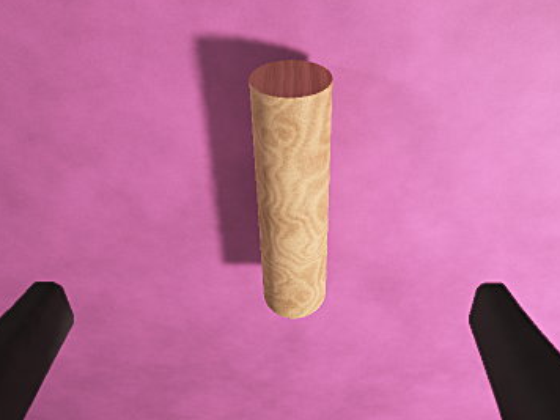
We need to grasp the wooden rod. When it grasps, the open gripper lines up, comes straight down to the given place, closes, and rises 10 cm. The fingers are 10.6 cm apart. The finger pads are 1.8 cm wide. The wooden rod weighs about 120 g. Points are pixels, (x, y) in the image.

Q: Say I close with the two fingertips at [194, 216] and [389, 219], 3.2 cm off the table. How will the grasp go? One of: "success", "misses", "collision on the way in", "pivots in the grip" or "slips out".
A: slips out
